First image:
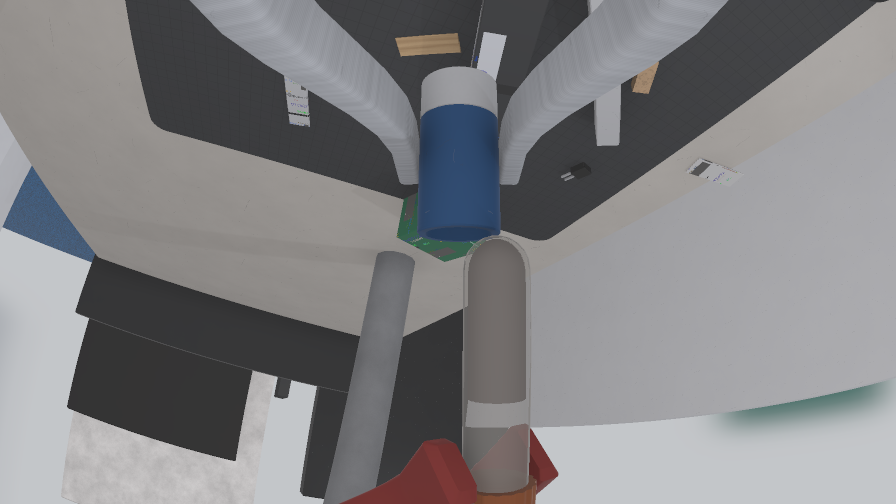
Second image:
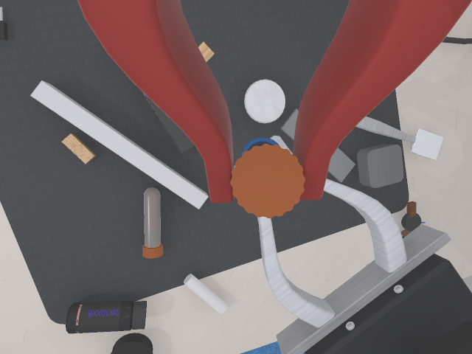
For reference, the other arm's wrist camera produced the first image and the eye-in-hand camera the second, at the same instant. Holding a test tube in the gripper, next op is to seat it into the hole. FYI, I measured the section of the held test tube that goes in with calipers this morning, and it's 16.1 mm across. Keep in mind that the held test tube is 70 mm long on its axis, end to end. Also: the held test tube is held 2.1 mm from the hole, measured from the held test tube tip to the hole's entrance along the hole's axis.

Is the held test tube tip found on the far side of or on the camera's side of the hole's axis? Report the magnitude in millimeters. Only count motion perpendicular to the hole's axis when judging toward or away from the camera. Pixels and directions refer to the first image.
Camera's side, 7 mm
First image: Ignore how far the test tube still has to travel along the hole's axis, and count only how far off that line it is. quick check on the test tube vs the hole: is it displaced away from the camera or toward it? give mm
toward the camera, 7 mm
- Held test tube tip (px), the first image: (496, 236)
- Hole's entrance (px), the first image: (458, 234)
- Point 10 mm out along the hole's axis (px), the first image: (458, 273)
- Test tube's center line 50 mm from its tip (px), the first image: (495, 444)
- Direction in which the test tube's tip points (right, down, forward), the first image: [0.01, -0.99, 0.17]
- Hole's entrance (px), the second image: (262, 158)
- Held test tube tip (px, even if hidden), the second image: (258, 181)
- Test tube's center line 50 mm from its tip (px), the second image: (263, 181)
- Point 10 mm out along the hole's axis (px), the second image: (263, 156)
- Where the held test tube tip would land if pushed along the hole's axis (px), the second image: (258, 181)
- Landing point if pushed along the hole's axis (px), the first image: (496, 228)
